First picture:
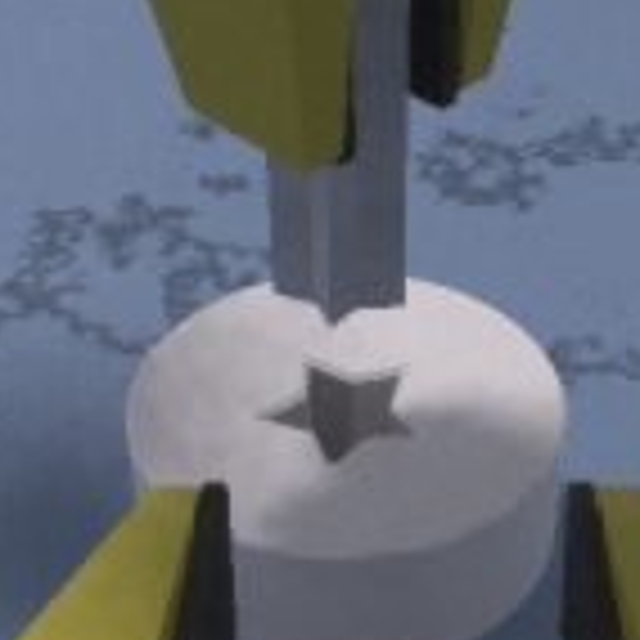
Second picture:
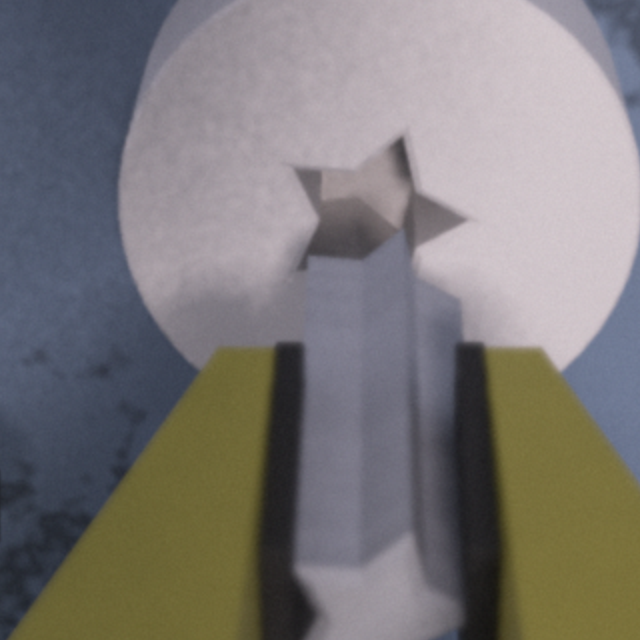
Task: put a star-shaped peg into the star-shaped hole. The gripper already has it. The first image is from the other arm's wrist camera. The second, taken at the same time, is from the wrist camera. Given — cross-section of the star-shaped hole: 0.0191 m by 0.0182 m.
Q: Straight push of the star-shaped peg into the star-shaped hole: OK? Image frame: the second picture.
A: Yes. It's lined up and straight, so slide it straight in.

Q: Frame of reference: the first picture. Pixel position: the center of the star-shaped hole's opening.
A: (345,406)

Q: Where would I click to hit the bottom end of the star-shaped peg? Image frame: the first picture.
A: (342,293)

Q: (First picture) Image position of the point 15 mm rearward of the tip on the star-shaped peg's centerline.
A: (340,183)

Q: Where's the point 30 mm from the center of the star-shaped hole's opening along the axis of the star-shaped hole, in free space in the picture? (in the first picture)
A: (340,201)

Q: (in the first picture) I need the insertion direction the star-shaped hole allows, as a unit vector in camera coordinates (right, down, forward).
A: [-0.01, 0.69, 0.72]

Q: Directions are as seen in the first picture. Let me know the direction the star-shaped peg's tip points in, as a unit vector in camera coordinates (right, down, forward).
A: [-0.01, 0.69, 0.72]

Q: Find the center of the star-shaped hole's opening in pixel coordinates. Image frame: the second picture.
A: (372,223)

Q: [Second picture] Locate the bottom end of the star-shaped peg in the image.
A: (377,294)

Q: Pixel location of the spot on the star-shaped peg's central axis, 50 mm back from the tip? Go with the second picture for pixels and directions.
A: (378,607)

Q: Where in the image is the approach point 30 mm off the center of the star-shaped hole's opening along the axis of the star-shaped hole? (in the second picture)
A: (371,368)

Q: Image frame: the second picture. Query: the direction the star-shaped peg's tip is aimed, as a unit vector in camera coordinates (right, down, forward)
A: [0.00, -0.54, 0.84]

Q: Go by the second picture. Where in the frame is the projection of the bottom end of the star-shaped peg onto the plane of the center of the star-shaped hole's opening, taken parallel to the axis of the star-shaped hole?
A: (377,219)

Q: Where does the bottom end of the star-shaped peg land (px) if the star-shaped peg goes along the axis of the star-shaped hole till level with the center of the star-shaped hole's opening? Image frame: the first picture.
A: (344,403)
